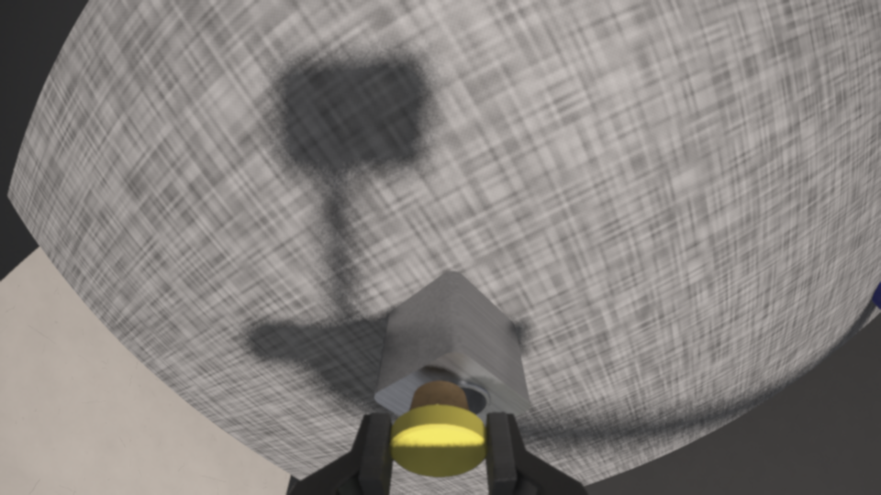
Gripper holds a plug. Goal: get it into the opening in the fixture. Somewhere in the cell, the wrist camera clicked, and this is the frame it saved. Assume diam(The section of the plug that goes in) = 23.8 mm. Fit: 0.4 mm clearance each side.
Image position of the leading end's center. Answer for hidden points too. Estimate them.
(439, 398)
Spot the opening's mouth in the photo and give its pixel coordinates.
(457, 404)
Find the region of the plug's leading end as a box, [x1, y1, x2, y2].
[413, 381, 465, 415]
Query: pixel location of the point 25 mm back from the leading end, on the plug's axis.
(438, 451)
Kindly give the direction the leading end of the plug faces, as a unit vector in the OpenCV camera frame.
[0.01, -0.42, 0.91]
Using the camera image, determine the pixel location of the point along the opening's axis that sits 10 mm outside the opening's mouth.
(458, 424)
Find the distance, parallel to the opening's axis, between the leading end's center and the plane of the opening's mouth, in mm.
5.5 mm
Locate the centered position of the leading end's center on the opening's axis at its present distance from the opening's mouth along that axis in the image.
(457, 414)
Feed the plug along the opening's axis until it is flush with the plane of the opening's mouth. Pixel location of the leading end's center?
(439, 387)
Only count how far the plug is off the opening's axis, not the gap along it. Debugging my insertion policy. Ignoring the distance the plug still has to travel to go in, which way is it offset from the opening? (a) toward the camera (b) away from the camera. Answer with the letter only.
a
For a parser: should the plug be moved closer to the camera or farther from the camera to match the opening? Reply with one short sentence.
It should be moved farther from the camera.
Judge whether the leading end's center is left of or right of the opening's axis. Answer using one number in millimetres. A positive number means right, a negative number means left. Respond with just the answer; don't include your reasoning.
-7.3
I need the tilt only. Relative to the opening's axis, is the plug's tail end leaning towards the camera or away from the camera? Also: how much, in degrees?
Towards, 7°
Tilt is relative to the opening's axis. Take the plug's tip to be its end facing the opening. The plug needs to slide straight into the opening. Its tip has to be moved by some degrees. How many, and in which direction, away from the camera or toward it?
7 degrees, toward the camera.
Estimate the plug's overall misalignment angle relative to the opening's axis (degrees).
7°
